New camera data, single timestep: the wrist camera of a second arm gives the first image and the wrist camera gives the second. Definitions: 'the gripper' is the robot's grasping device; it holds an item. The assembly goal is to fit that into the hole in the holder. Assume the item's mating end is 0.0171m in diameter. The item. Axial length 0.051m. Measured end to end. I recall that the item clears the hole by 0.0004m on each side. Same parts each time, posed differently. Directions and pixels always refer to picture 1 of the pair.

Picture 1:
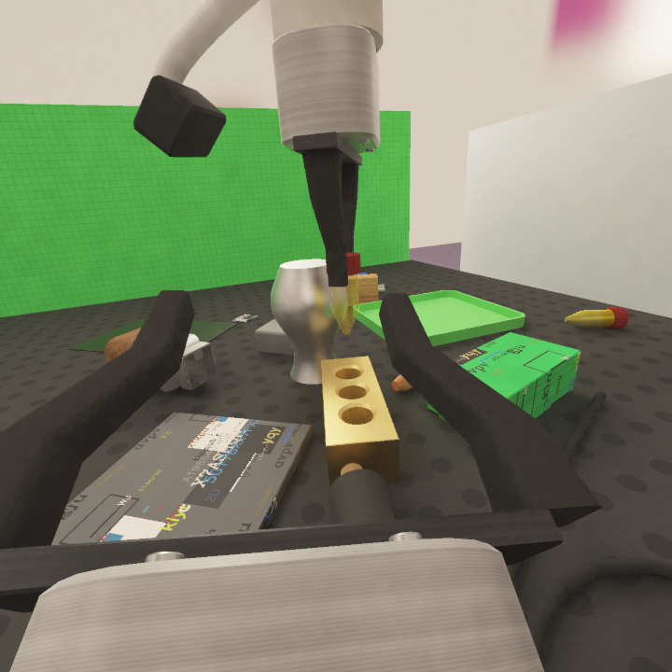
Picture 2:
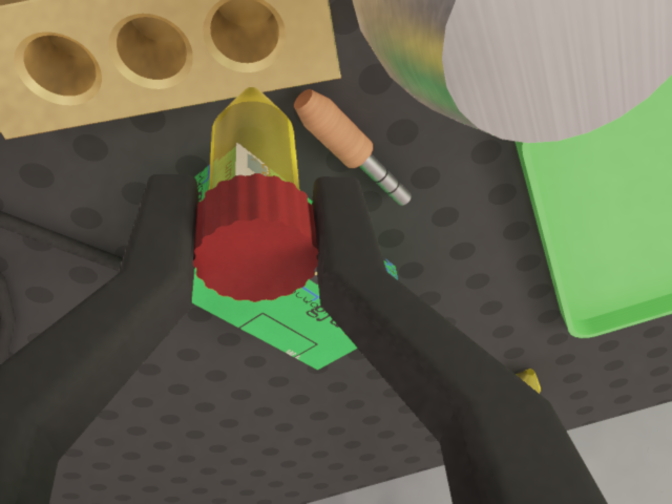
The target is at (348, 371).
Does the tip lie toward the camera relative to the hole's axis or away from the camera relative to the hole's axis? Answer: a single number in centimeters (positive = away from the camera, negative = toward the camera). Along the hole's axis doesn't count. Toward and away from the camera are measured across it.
0.18
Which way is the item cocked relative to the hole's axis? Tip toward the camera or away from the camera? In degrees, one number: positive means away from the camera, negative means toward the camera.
-1
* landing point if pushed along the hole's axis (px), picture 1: (348, 370)

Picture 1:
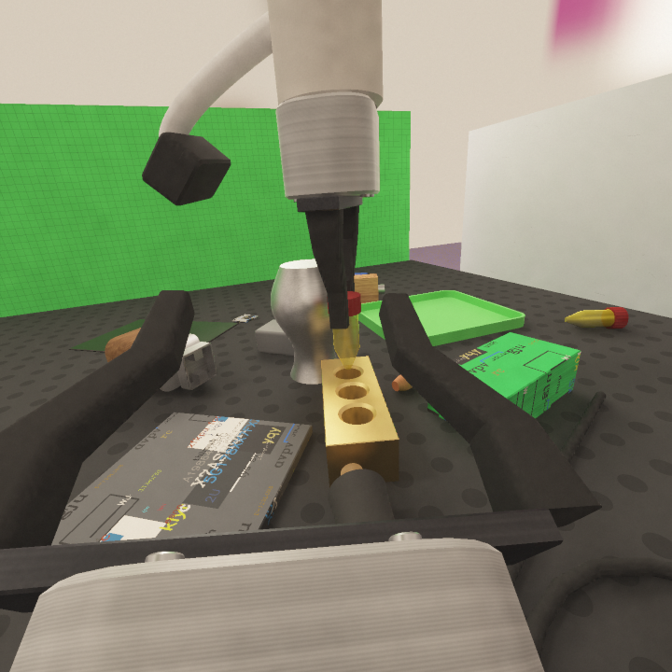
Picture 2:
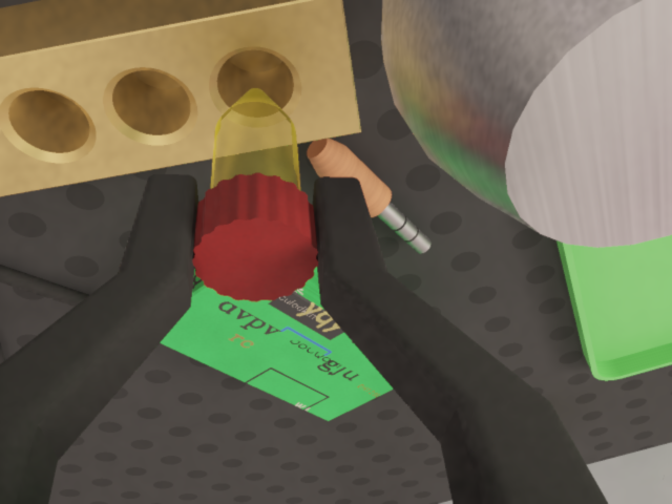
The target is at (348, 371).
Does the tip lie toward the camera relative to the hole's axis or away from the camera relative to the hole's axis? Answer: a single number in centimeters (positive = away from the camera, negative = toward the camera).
0.00
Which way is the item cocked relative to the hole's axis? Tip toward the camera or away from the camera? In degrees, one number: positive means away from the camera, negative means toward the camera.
0
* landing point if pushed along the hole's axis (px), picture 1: (348, 371)

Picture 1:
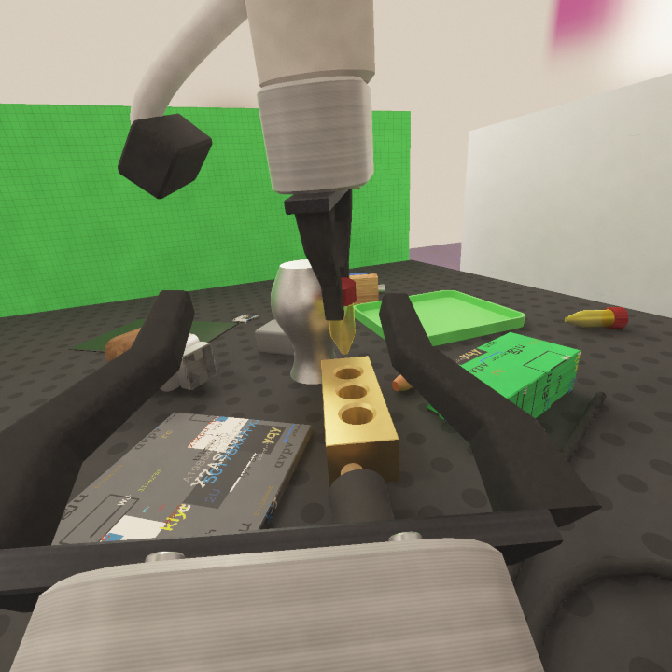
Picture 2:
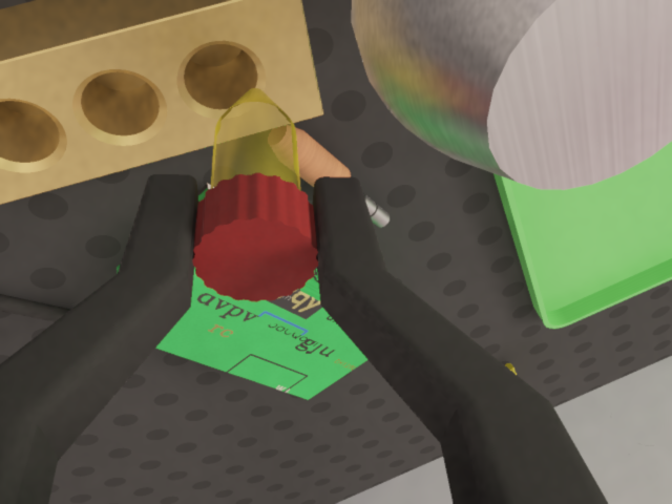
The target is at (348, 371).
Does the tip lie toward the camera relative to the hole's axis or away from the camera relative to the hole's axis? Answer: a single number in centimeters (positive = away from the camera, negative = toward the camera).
0.67
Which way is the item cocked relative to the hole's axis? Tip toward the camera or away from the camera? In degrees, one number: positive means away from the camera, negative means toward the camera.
9
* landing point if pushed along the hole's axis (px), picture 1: (345, 367)

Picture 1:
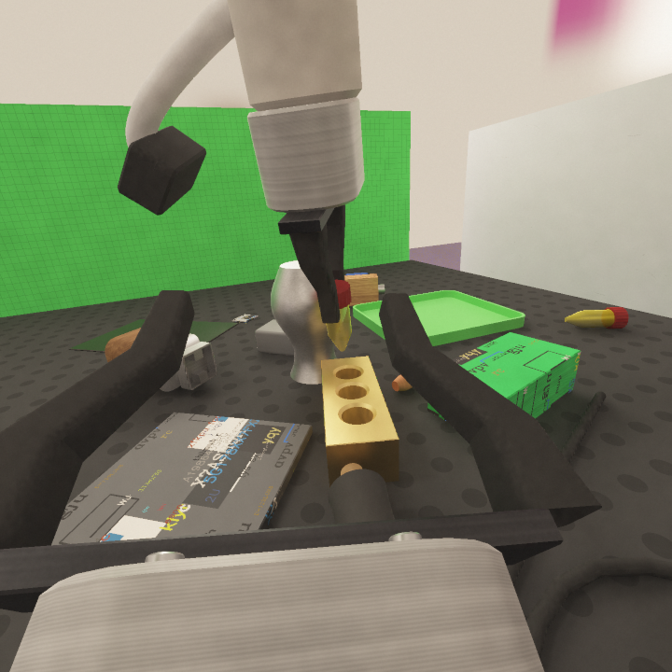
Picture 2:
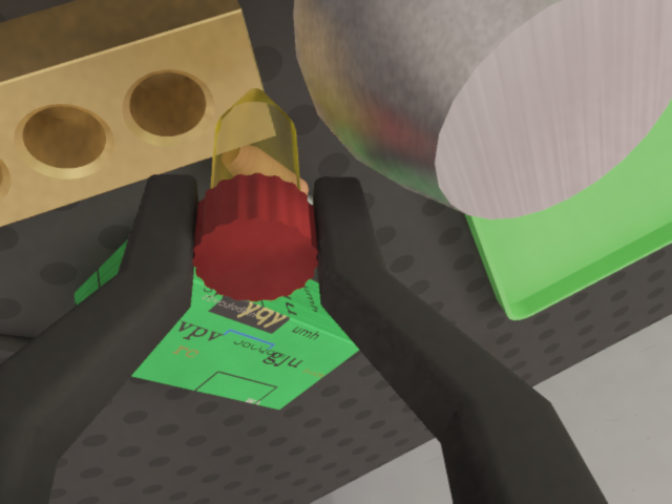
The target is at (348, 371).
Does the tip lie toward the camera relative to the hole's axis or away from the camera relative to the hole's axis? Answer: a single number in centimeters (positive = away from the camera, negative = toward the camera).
1.96
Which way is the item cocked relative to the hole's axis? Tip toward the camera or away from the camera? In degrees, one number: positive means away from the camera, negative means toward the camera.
13
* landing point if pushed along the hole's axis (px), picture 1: (342, 359)

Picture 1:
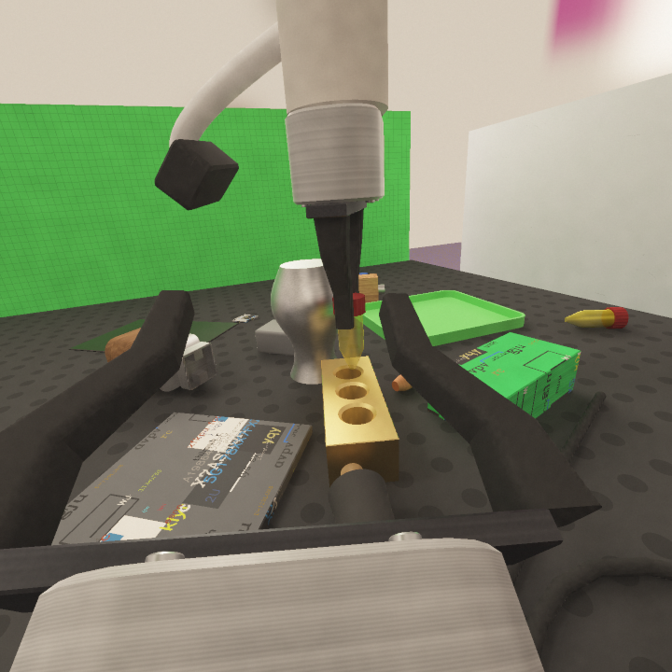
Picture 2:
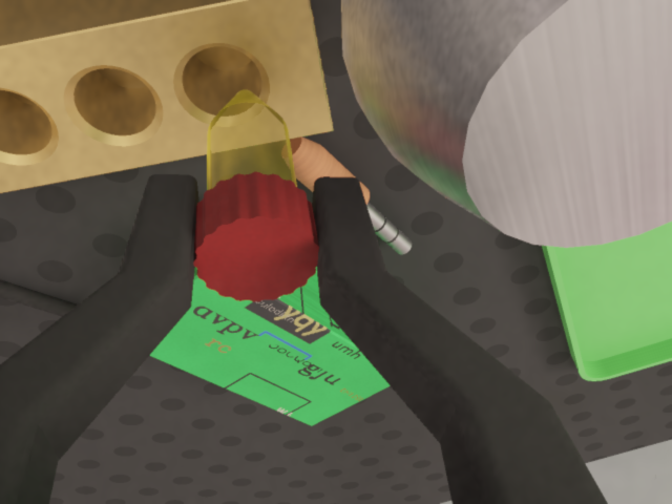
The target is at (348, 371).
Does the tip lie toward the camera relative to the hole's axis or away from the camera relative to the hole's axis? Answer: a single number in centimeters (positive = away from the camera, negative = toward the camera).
0.46
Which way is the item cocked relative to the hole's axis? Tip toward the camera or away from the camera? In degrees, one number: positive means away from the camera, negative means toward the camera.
-2
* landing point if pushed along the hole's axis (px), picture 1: (352, 368)
